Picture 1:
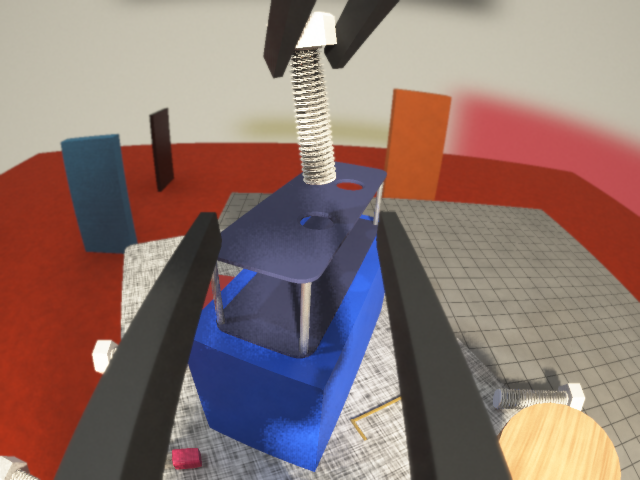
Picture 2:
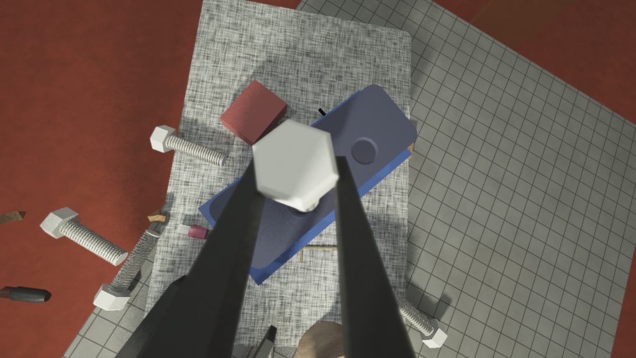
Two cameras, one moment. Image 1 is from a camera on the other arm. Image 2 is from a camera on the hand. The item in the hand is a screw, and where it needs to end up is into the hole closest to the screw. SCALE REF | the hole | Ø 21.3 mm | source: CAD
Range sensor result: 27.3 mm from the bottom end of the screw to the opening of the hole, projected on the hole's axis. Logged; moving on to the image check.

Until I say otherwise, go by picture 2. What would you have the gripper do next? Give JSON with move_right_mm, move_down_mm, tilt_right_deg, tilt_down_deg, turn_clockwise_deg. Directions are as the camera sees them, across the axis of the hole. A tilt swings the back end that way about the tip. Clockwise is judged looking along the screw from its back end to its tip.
{"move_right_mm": -0.3, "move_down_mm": -0.2, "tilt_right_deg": 9, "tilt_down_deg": 3, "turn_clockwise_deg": 0}
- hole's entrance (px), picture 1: (317, 220)
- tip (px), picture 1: (319, 179)
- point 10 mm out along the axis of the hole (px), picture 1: (317, 205)
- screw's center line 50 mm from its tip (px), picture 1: (309, 95)
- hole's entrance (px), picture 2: (301, 201)
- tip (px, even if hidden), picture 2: (305, 198)
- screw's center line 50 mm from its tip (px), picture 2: (301, 184)
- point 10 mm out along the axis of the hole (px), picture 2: (302, 200)
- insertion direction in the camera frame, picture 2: [-0.15, 0.17, 0.97]
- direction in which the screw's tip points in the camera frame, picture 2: [0.00, 0.23, 0.97]
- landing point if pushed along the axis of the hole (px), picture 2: (302, 201)
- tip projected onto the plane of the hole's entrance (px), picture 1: (317, 220)

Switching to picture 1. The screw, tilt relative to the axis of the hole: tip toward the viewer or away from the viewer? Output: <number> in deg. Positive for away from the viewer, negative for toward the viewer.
+1
